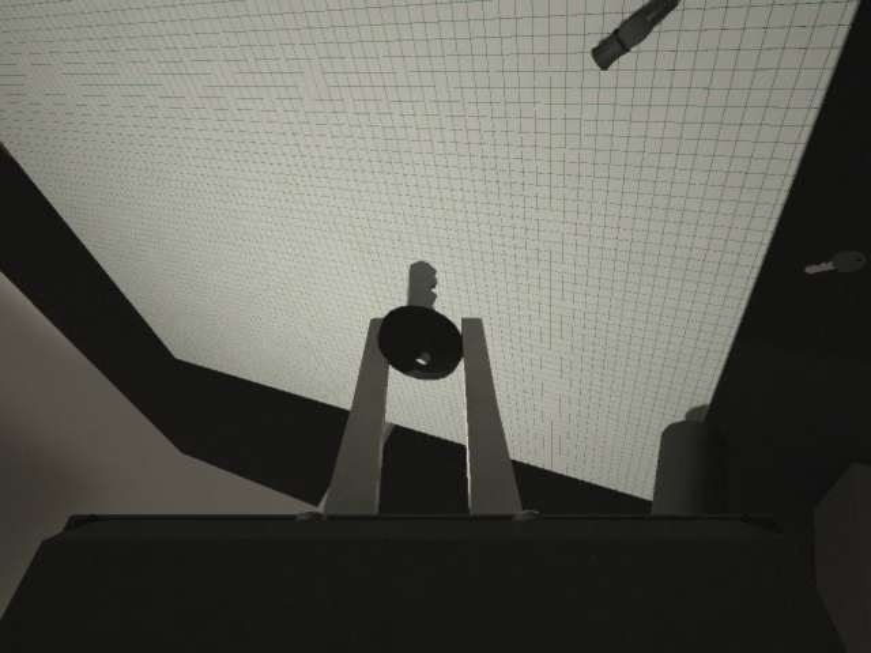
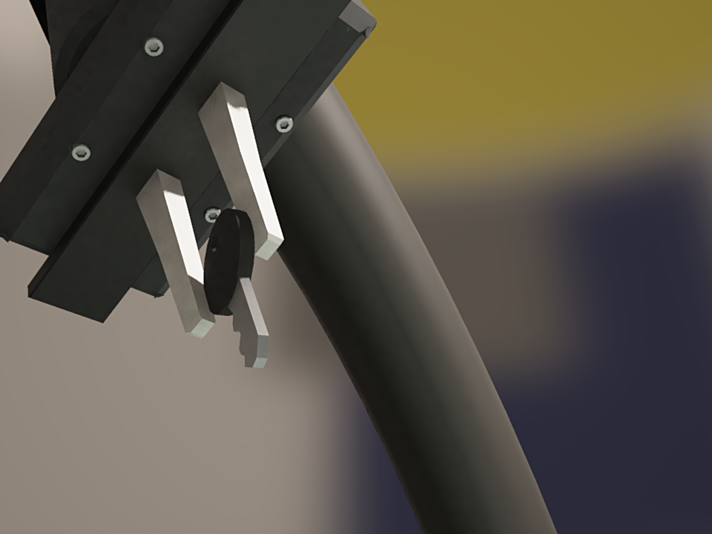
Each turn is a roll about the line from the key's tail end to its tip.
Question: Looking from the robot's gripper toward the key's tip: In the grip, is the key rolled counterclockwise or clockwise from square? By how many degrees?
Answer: clockwise, 18°

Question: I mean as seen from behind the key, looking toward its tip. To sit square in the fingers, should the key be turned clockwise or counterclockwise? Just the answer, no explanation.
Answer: counterclockwise

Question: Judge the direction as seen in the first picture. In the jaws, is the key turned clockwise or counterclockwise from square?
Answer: clockwise

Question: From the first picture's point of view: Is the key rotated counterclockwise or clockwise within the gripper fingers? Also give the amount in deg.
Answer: clockwise, 18°

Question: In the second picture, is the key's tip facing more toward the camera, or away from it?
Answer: toward
